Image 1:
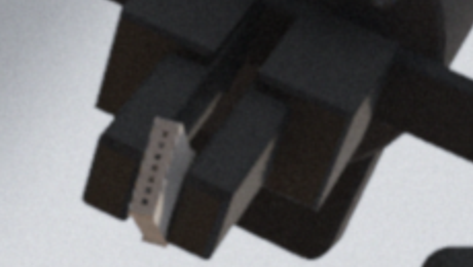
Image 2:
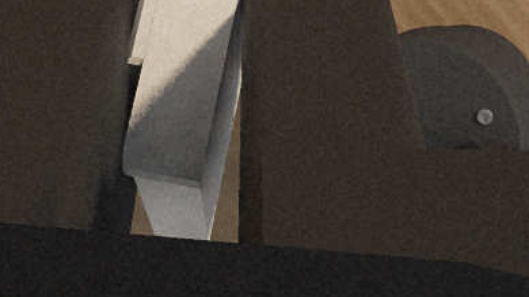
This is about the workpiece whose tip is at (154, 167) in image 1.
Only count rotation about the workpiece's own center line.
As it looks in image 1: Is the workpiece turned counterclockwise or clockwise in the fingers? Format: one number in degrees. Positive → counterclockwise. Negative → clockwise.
10
